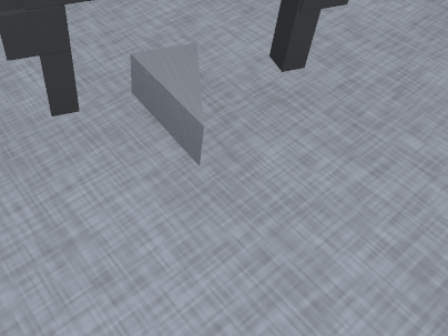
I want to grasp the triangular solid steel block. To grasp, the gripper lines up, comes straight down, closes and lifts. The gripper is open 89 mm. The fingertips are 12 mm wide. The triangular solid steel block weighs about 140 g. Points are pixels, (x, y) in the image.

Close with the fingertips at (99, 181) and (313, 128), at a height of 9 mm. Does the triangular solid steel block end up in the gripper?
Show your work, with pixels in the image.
Way in: clear.
The fingers overlap it by 13 mm from their tips.
Width at the pads: 1 mm
Once gripped, the pads press on it about 15° from head-on.
Weight: about 140 g
Center of mass: (174, 91), 32 mm horizontally from the middle of where it's gripped
The pads can hold that.
Answer: Yes
